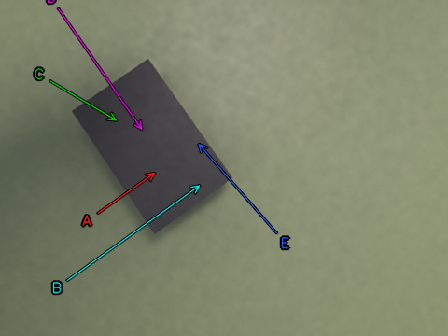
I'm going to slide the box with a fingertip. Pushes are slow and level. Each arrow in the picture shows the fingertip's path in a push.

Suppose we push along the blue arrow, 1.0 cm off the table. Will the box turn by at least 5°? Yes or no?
Yes
